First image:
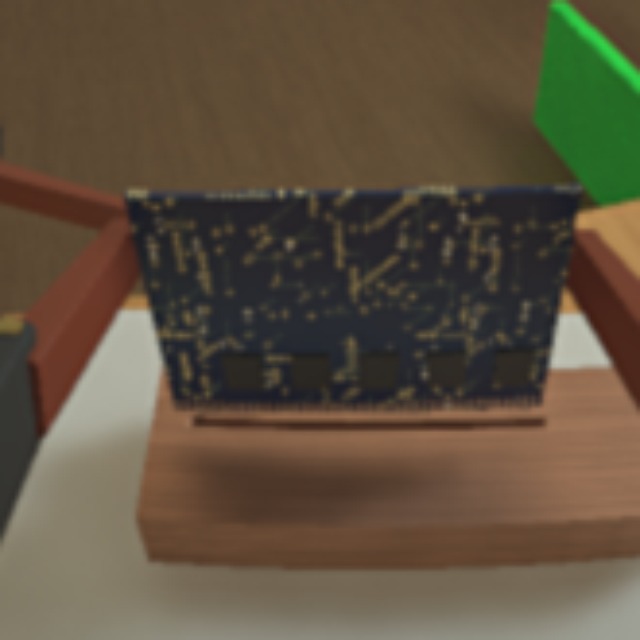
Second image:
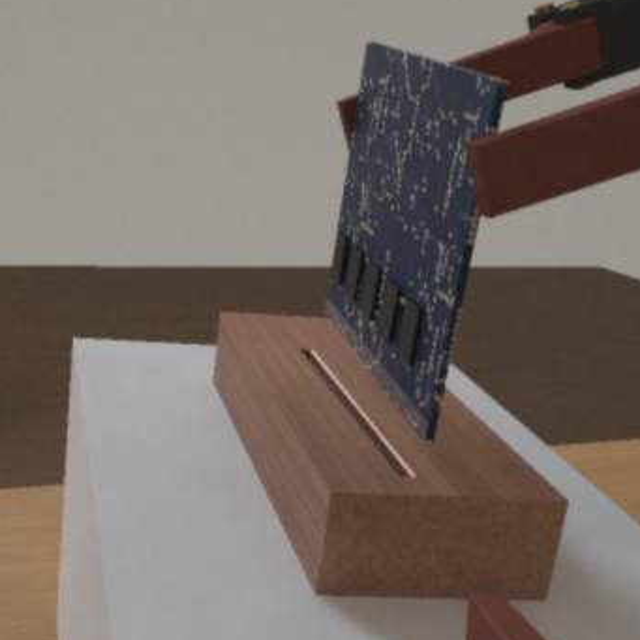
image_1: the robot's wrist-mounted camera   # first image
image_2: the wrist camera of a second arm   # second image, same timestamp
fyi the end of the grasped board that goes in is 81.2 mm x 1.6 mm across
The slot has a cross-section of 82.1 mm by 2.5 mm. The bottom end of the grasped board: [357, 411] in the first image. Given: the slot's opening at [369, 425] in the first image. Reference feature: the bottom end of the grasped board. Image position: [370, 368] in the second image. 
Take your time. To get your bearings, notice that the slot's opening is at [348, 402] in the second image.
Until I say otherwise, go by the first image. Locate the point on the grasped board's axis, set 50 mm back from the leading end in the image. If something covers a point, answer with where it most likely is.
[353, 244]

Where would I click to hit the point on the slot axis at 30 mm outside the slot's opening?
[374, 338]

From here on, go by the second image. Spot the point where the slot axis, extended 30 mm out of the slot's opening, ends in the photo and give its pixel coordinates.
[369, 265]

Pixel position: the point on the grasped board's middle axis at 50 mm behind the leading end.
[413, 125]

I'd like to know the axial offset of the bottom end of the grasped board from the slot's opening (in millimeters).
9 mm

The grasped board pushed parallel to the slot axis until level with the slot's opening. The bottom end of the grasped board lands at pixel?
[364, 407]

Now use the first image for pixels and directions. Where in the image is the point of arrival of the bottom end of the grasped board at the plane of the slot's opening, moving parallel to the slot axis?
[356, 434]

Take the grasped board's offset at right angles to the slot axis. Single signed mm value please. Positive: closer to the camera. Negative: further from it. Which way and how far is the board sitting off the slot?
3

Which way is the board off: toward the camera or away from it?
Toward the camera, 3 mm.

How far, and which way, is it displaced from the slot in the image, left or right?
3 mm left

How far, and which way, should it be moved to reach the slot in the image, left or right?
3 mm right

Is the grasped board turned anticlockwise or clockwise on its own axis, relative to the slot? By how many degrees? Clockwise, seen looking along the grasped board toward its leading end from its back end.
Clockwise, 1°

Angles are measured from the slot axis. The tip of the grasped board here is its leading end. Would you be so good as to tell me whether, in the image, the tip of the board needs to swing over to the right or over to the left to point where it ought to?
It needs to swing 2° over to the left.

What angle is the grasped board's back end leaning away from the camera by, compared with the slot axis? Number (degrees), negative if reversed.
-1

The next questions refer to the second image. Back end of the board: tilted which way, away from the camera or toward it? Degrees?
Toward the camera, 2°

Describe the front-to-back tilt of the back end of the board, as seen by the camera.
Leaning toward the camera
